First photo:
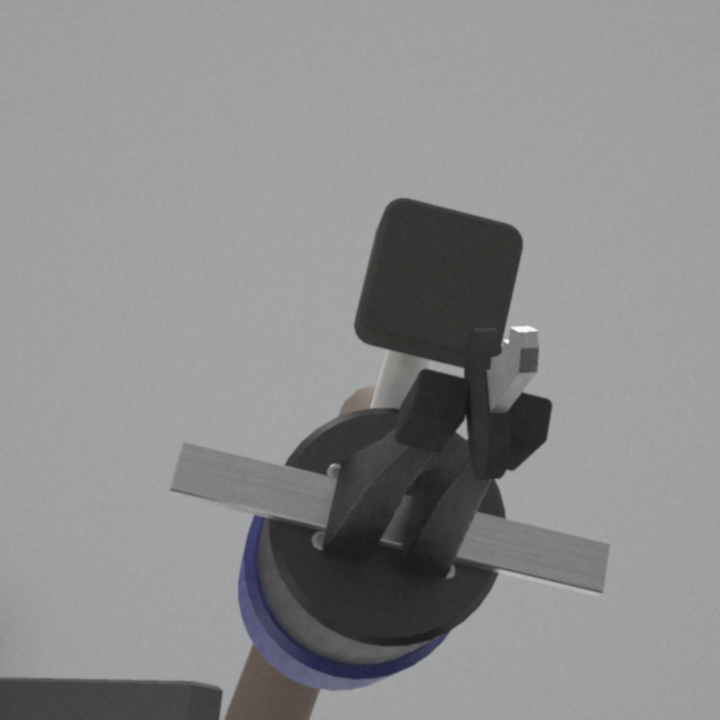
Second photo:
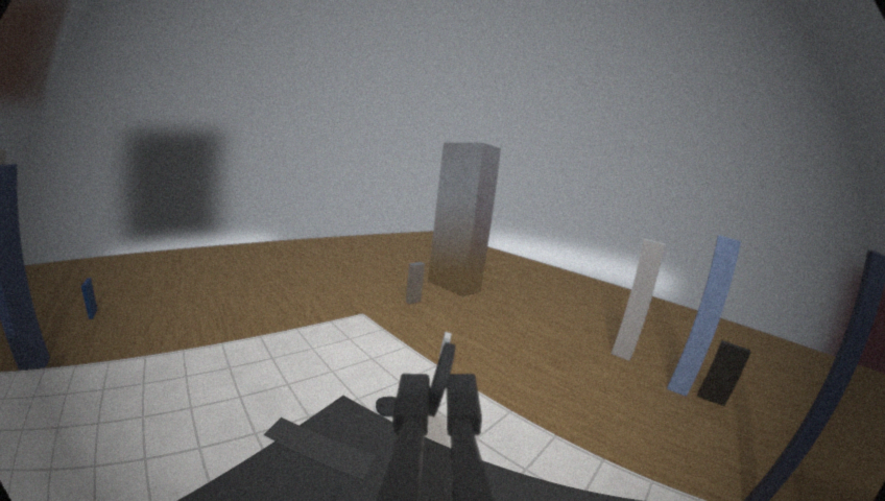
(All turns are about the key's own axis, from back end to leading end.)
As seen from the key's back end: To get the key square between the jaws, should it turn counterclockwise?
yes
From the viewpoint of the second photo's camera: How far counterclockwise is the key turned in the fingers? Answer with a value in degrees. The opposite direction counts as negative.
-16.2
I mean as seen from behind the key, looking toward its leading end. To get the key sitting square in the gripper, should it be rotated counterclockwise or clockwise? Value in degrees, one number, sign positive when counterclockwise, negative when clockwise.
16.2
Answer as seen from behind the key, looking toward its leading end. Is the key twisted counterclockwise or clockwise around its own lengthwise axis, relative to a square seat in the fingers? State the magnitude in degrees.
clockwise, 16.2 deg
